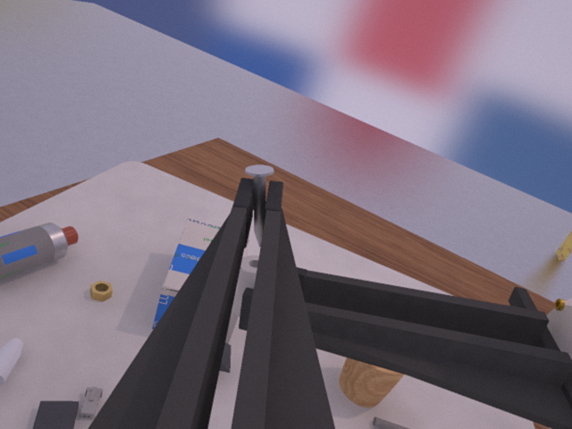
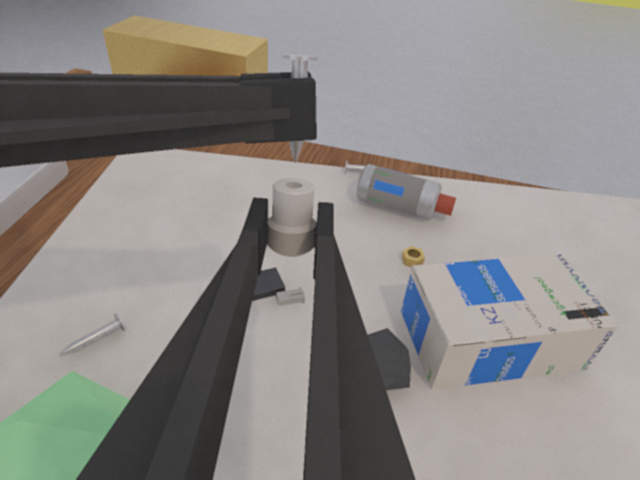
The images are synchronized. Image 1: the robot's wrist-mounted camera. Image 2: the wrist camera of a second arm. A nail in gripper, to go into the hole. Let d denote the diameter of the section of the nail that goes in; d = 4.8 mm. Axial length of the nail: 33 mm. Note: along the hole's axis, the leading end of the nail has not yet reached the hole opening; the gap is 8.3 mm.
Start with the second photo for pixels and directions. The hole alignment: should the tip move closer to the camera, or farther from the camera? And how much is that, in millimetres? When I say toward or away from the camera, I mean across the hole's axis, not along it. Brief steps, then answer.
The second photo: tip at (294, 162), hole at (293, 185)
The first photo: tip at (260, 246), hole at (255, 263)
Let g be the gap along the axis, d the offset away from the second photo's camera, and s the offset to the right in the second photo
s ≈ 0.1 mm
In the second photo it looks 7.3 mm out along the axis: 0.93 g + 0.37 d = 7.3
In the first photo it looks 1.3 mm across the axis (right is positive): -0.99 d + 0.15 s = 1.3
Solving: g = 8.4 mm, d = -1.3 mm
=> farther, 1.3 mm

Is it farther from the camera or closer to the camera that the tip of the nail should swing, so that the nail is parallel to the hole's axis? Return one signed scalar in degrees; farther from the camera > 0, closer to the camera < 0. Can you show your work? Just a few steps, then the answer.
Tip at (294, 162)
30 mm back along its center line: (300, 65)
If it were straight, that would be at (299, 66)
The difference has a component of 1.2 px farther from the camera
At about 0.5 px/mm, that's 1.2 / 0.5 = 2.4 mm
Its tail end leans asin(2.4 / 30) = 5° that way, so its tip points closer to the camera
=> 5

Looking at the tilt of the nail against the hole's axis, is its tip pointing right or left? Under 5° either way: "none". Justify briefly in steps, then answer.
Tip at (294, 162)
30 mm back along its center line: (300, 65)
If it were straight, that would be at (299, 66)
The difference has a component of 0.7 px right
At about 3.35 px/mm, that's 0.7 / 3.35 = 0.2 mm
Its tail end leans asin(0.2 / 30) = 0° that way
=> none
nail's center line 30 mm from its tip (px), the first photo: (259, 176)
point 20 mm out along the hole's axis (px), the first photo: (258, 220)
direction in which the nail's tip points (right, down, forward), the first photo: [-0.02, 0.91, 0.42]
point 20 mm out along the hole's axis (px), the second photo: (296, 126)
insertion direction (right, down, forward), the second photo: [-0.06, 0.88, 0.46]
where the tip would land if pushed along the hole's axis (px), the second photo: (293, 186)
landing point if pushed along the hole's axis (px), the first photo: (258, 264)
